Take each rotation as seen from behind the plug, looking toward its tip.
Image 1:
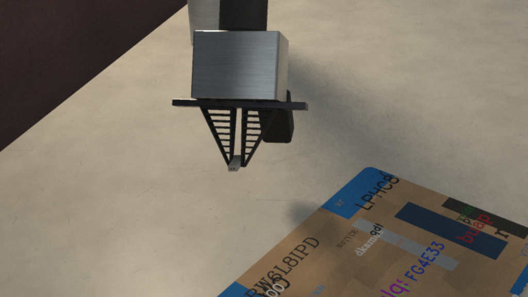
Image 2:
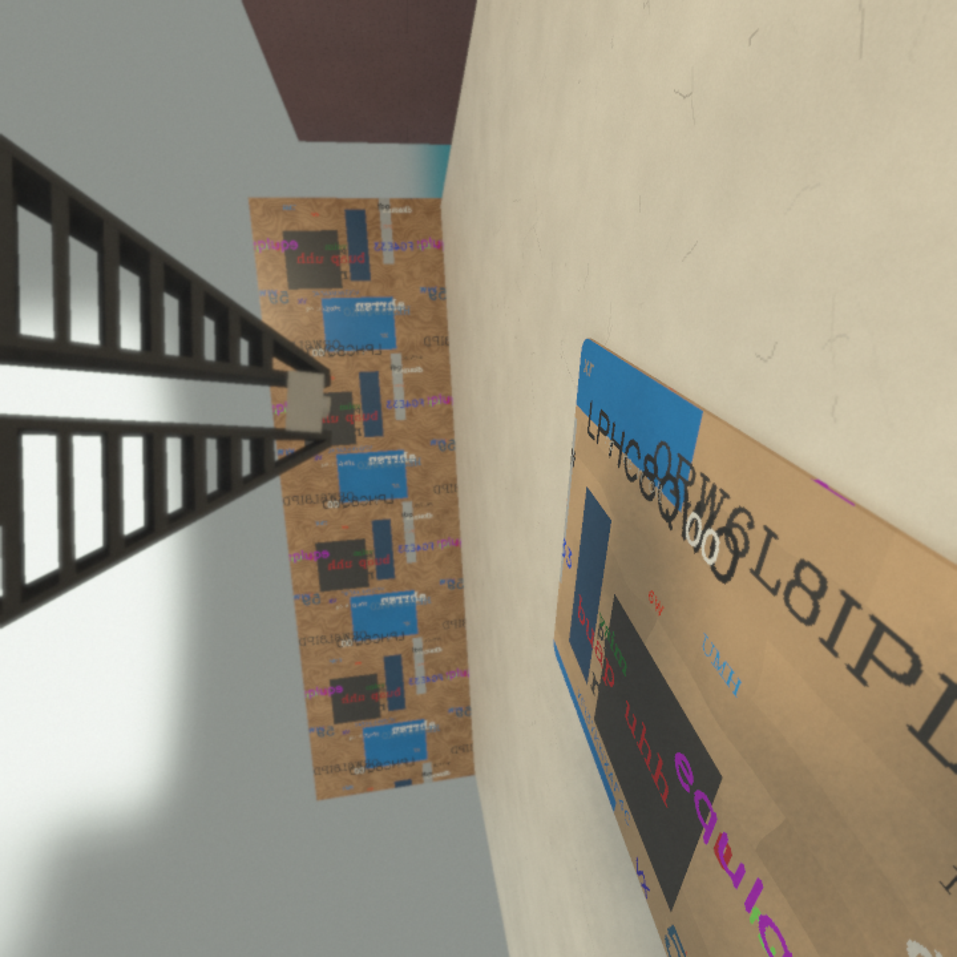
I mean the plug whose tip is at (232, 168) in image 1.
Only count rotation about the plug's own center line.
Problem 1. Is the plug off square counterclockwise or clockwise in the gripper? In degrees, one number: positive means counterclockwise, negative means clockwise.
-4
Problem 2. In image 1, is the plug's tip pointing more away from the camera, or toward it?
toward
